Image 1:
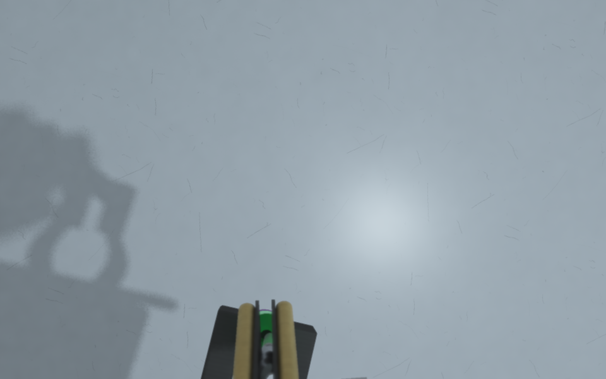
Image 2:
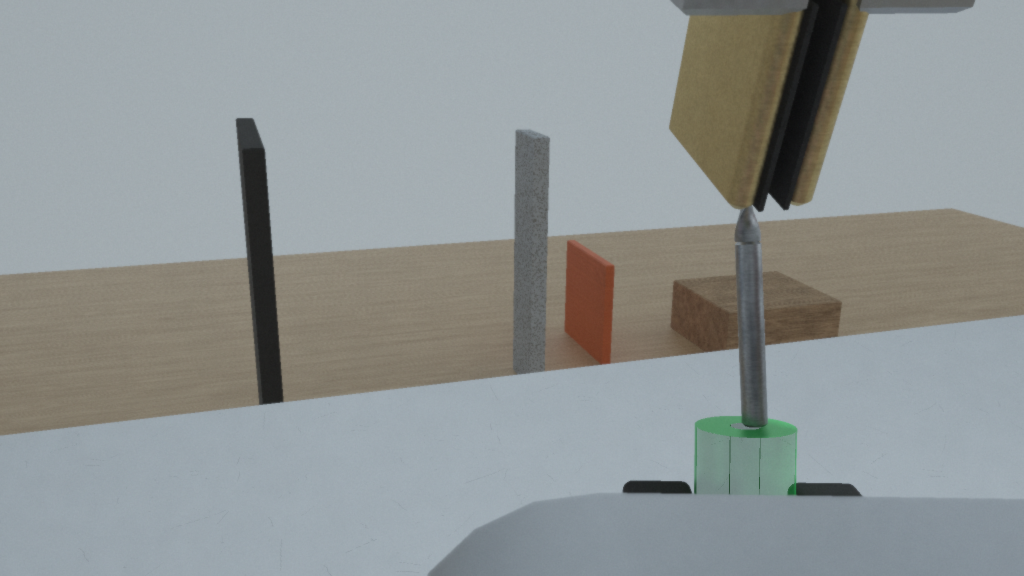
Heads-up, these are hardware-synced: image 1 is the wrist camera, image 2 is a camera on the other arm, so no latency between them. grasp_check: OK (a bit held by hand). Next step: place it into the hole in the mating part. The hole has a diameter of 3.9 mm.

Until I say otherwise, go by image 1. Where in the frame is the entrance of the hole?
(266, 336)
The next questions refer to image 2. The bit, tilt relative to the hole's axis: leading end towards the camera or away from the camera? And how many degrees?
2° away
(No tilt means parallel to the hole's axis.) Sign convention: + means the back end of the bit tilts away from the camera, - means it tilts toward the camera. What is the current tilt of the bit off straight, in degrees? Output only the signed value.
-2
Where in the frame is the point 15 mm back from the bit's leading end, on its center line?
(750, 310)
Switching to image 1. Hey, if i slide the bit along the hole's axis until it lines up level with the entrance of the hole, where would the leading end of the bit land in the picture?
(270, 338)
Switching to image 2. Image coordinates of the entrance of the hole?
(745, 426)
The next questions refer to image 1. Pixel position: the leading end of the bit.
(270, 338)
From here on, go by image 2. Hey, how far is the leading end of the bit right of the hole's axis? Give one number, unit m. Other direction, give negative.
0.001
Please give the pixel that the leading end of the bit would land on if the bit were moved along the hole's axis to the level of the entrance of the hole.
(754, 426)
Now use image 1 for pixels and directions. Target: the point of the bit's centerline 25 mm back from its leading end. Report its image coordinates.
(268, 350)
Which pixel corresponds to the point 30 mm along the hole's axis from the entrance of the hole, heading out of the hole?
(271, 350)
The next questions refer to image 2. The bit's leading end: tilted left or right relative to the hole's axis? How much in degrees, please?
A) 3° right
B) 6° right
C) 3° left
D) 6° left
A
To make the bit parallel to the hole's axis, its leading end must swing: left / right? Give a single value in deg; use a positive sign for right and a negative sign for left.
-3
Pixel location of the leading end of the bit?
(754, 425)
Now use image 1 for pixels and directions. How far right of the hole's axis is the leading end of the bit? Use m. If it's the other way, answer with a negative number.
0.001
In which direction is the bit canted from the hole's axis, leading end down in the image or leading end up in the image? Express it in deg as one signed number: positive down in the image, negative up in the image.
0
